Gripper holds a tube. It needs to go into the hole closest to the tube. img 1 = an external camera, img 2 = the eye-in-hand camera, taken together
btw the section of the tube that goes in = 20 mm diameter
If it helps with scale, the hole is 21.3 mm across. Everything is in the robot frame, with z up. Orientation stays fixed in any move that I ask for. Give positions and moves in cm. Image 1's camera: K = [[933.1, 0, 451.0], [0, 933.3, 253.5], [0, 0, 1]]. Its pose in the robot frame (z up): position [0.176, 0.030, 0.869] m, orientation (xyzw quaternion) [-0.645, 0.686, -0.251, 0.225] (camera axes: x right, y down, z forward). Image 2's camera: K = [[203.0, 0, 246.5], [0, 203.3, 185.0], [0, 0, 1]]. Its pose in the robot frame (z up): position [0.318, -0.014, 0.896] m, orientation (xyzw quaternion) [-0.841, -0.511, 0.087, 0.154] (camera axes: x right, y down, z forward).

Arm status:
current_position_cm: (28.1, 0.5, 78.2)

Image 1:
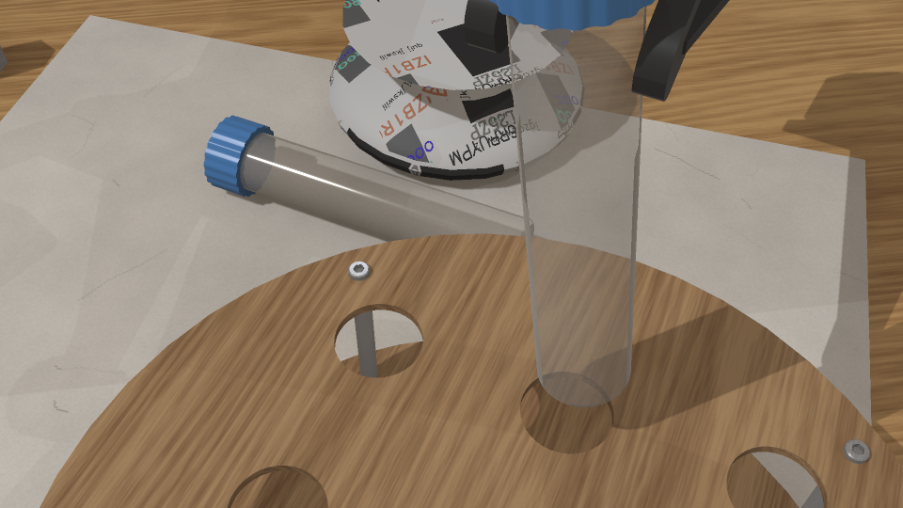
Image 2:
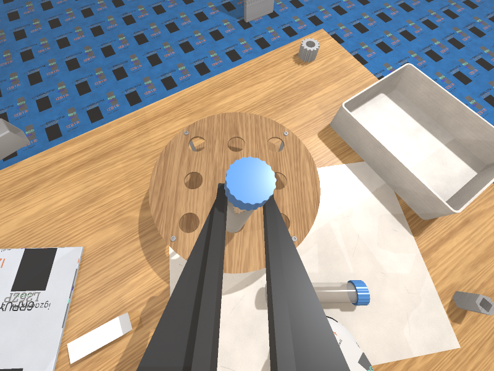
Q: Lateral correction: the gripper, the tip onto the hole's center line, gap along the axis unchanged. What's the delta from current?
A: (-0.1, 0.2, 0.0)
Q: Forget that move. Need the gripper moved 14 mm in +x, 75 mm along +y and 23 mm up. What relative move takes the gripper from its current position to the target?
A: (1.4, 7.5, 2.3)
